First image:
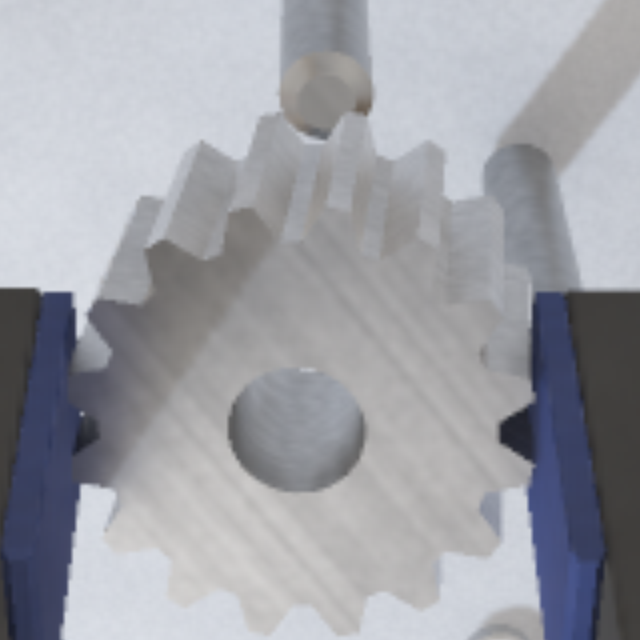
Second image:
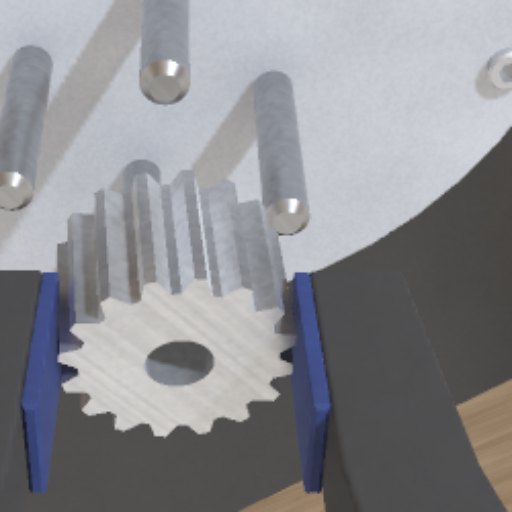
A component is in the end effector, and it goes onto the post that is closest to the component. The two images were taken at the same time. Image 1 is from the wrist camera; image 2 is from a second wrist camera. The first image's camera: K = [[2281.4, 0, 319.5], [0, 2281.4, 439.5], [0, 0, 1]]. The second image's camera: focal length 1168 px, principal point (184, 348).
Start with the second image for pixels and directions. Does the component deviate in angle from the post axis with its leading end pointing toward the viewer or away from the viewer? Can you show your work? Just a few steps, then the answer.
If it were straight, the component would be seen about 39° from end-on
It's seen about 45° from end-on
Its back end leans 45 - 39 = 6° away from the viewer, so its leading end points toward the viewer
=> toward
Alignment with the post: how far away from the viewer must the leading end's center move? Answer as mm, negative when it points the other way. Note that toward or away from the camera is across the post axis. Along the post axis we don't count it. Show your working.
The second image: leading end at (168, 255), post at (164, 88)
The first image: leading end at (319, 315), post at (326, 102)
Let g be the gap along the axis, d the offset away from the second image's camera, and s the offset to the right in the second image
s ≈ 0.7 mm
In the second image it looks 17.5 mm out along the axis: 0.52 g + 0.86 d = 17.5
In the first image it looks 11.8 mm out along the axis: 0.38 g - 0.93 d - 0.04 s = 11.8
Solving: g = 32.6 mm, d = 0.6 mm
=> -0.6
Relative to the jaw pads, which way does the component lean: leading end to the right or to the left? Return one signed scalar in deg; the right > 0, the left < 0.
-5
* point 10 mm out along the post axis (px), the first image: (327, 161)
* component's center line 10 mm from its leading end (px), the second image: (175, 324)
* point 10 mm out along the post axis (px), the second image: (163, 131)
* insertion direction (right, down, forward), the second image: [0.00, -0.69, 0.72]
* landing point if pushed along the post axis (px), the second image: (169, 92)
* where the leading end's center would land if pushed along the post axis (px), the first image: (316, 93)
